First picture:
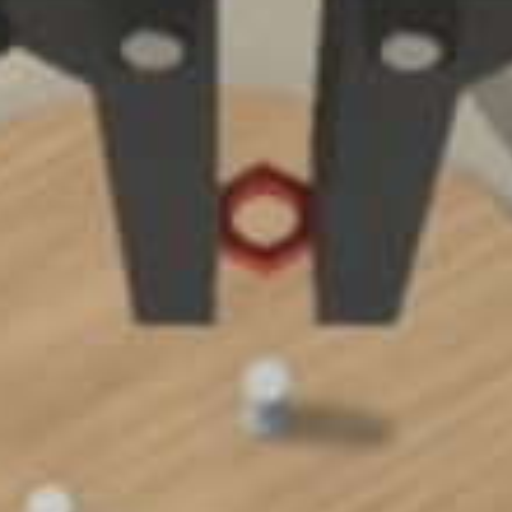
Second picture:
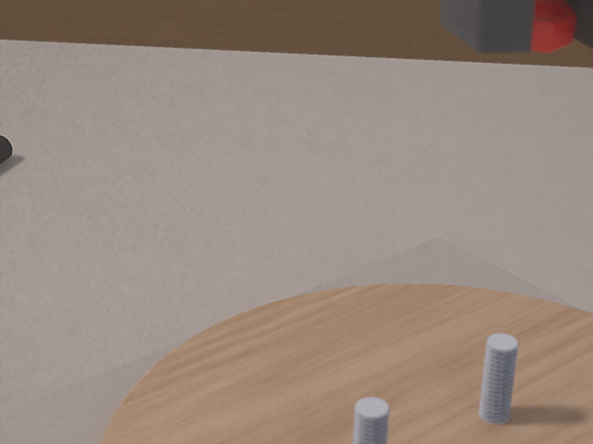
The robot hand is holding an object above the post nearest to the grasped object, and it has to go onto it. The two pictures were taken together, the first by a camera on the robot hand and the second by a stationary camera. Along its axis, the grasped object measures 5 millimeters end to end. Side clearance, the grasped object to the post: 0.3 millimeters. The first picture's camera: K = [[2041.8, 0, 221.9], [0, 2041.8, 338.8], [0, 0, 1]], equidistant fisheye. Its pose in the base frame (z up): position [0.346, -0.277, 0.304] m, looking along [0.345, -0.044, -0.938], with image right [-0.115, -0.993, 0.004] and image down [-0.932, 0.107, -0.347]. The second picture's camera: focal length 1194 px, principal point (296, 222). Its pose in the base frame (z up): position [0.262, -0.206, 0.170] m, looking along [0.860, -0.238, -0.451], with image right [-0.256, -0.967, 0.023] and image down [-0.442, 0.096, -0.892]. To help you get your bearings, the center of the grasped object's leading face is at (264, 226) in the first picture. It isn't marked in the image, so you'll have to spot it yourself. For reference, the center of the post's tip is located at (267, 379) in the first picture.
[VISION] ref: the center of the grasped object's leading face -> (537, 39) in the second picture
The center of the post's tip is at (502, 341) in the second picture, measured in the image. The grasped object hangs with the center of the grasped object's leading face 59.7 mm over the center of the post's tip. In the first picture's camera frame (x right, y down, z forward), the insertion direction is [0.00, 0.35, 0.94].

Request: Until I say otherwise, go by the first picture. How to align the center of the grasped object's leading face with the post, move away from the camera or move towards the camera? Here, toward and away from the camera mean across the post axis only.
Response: away

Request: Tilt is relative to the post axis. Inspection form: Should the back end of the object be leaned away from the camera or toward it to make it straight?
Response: The back end should be leaned 7° away from the camera.
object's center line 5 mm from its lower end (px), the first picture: (264, 212)
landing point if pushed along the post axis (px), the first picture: (254, 409)
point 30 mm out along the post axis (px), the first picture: (273, 296)
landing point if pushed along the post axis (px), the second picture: (500, 353)

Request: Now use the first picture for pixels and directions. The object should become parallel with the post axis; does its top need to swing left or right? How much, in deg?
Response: right, 1°
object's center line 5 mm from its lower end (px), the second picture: (541, 9)
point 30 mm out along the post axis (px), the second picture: (520, 195)
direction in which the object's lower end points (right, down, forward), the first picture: [0.02, 0.23, 0.97]
